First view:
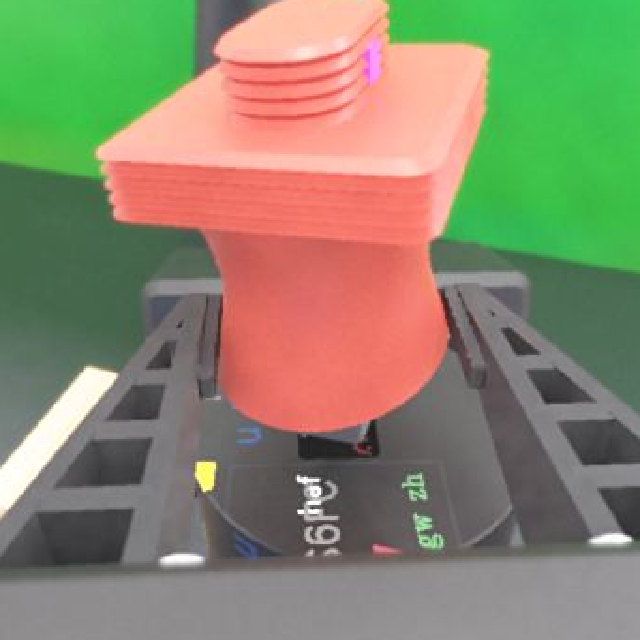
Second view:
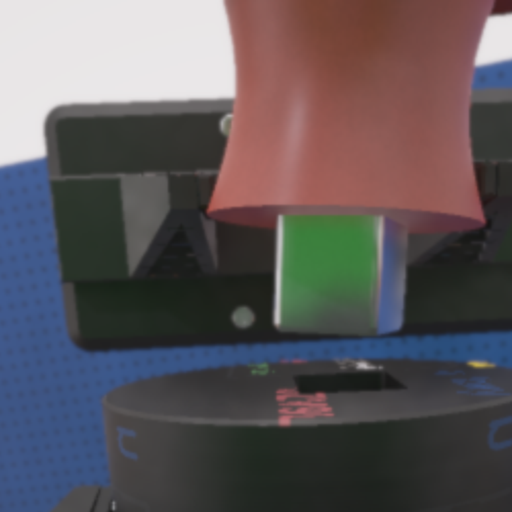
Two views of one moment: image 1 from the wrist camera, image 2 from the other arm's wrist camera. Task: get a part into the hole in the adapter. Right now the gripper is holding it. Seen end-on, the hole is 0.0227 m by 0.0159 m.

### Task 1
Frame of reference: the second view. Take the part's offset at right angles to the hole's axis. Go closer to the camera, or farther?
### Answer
Closer.
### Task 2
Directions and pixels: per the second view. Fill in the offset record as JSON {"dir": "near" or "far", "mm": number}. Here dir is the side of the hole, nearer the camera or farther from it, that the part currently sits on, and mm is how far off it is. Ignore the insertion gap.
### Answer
{"dir": "far", "mm": 3.1}
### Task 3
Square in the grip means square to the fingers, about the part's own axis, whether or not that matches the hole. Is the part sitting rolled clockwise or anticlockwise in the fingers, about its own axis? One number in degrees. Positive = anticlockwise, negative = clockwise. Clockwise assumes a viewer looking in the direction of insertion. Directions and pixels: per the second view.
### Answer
-21
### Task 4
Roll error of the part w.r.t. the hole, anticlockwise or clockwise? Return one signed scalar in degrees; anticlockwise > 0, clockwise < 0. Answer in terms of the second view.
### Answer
-20
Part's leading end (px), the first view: (338, 399)
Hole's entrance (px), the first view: (336, 417)
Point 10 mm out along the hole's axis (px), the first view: (336, 380)
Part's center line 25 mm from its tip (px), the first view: (329, 292)
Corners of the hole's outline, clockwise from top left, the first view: (297, 382), (370, 380), (381, 457), (298, 459)
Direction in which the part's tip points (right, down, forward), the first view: [0.09, 0.82, 0.57]
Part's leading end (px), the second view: (342, 330)
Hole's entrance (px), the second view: (345, 381)
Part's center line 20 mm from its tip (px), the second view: (348, 195)
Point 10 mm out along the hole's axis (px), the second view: (344, 316)
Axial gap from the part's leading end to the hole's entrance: 0.0078 m
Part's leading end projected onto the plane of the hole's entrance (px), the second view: (343, 379)
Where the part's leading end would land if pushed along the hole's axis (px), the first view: (337, 428)
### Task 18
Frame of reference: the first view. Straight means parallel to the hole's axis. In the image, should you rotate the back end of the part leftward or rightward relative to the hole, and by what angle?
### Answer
Rightward, 4°
